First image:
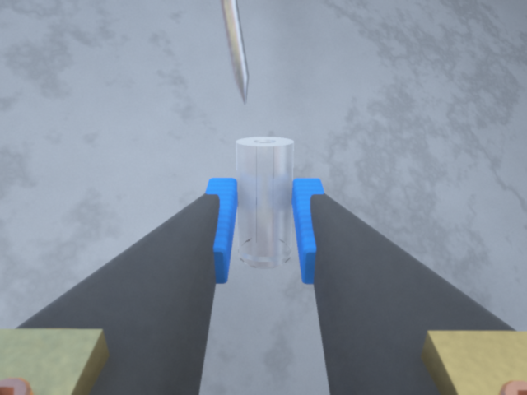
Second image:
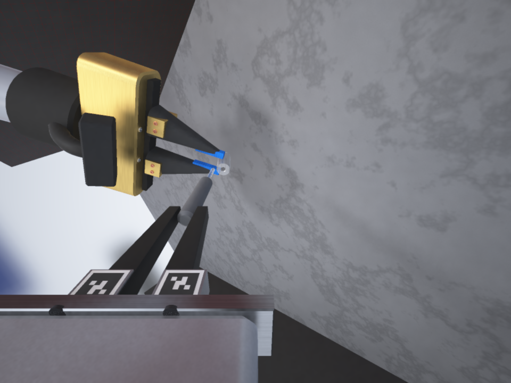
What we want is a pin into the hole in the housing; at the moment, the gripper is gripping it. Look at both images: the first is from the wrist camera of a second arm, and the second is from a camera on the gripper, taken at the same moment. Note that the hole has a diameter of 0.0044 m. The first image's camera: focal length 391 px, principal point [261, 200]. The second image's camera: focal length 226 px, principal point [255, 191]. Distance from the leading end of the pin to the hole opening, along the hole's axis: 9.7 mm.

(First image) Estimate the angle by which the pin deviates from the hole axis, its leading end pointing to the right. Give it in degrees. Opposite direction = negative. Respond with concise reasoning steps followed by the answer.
Leading end at [245, 104]
10 mm back along its center line: [236, 54]
If it were straight, that would be at [244, 54]
The difference has a component of 7.5 px to the left
At about 4.91 px/mm, that's 7.5 / 4.91 = 1.5 mm
Its rear end leans asin(1.5 / 10) = 9° that way, so its leading end points to the right
Answer: 9
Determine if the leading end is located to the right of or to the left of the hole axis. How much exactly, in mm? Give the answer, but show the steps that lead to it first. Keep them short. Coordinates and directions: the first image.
Leading end at [245, 104], hole at [264, 141]
Gap along the axis ≈ 9.7 mm
Pushed straight in, it lands at [245, 149]
Its miss has a component of 19.3 px to the left
Scale that way ≈ 4.29 px/mm
Offset = 19.3 / 4.29 = 4.5 mm
Answer: Left, 4.5 mm
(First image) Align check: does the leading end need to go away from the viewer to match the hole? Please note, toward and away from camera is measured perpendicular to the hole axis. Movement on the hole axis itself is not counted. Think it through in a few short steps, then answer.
The first image: leading end at [245, 104], hole at [264, 141]
The second image: leading end at [213, 168], hole at [223, 169]
Let g be the gap along the axis, d the offset away from the first image's camera, and s the offset to the right in the first image
s ≈ -4.5 mm
In the first image it looks 7.9 mm out along the axis: 0.99 g + 0.16 d = 7.9
In the second image it looks -9.5 mm across the axis (right is positive): 0.99 d - 0.13 s = -9.5
Solving: g = 9.6 mm, d = -10.2 mm
Answer: Yes
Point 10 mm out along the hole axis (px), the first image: [265, 99]
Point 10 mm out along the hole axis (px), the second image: [222, 174]
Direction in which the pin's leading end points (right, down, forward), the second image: [0.00, -0.41, 0.91]
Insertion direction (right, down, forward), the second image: [-0.07, -0.56, 0.82]
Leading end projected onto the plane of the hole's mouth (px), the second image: [214, 163]
